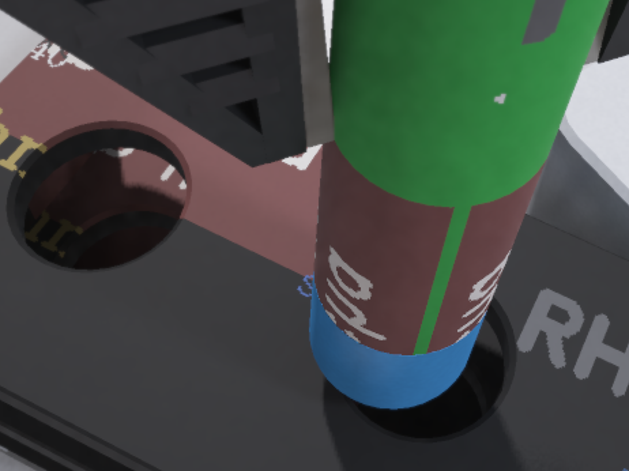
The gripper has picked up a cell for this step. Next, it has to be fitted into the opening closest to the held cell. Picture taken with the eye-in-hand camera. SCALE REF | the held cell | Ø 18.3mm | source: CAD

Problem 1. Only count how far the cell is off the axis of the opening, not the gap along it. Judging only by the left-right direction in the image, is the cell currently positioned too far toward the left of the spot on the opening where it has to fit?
Yes
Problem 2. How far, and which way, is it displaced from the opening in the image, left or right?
4.1 mm left
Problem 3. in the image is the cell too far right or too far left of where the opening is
too far left
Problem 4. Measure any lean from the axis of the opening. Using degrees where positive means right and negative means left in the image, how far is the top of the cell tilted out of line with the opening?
3°
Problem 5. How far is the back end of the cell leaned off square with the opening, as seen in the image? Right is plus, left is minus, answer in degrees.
3°
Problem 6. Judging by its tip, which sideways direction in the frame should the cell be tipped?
Right
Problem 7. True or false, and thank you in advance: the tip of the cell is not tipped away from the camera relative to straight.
True
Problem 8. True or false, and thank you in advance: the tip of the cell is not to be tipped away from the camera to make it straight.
False
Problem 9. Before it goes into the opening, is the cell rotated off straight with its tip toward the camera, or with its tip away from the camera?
It's rotated with its tip toward the camera.
